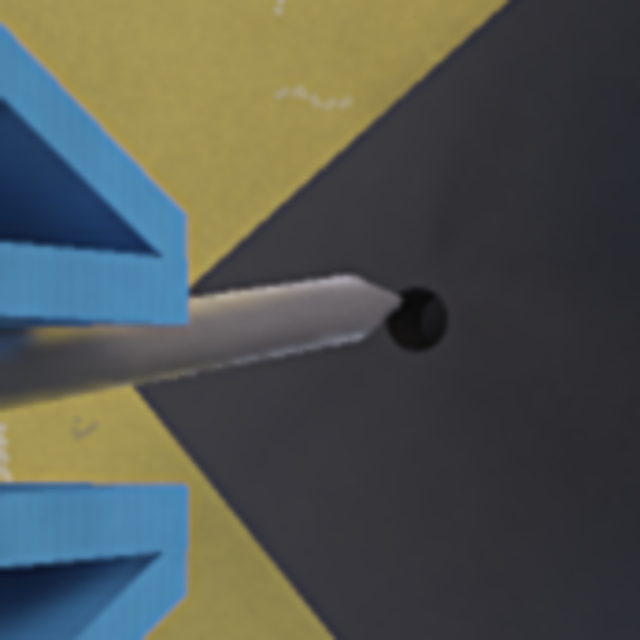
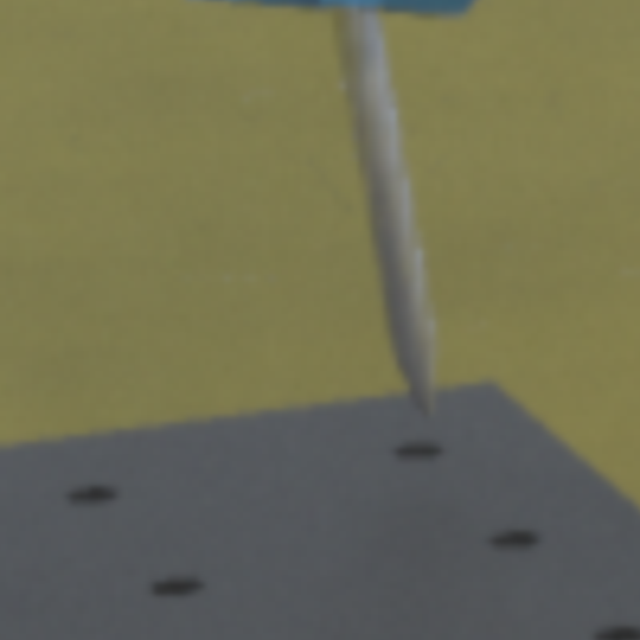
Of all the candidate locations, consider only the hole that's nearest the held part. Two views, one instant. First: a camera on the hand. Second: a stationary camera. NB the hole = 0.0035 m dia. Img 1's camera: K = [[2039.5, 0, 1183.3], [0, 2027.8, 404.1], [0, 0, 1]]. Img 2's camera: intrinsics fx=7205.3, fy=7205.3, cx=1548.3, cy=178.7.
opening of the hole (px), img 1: (416, 319)
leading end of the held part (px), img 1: (396, 300)
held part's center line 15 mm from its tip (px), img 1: (232, 328)
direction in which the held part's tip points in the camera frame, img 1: [0.11, -0.14, 0.98]
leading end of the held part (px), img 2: (427, 416)
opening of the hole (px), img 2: (418, 451)
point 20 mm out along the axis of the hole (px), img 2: (403, 172)
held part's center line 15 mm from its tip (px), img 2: (389, 207)
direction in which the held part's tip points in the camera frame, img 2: [0.14, 0.97, 0.21]
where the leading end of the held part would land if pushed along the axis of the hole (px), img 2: (429, 453)
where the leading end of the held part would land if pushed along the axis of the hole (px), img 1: (420, 302)
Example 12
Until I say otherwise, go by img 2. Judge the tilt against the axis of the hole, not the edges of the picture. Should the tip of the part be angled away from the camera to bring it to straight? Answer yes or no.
yes
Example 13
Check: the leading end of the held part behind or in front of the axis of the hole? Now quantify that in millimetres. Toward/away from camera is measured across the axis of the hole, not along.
0.6 mm in front
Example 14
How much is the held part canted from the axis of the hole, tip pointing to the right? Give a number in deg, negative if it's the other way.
+7
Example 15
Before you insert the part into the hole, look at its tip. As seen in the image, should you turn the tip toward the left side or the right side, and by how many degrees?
The left side, 7 degrees
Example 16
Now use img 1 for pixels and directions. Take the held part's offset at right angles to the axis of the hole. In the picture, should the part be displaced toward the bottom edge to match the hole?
Yes
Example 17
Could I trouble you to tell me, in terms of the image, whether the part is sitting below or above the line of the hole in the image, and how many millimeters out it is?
Above, 0.9 mm
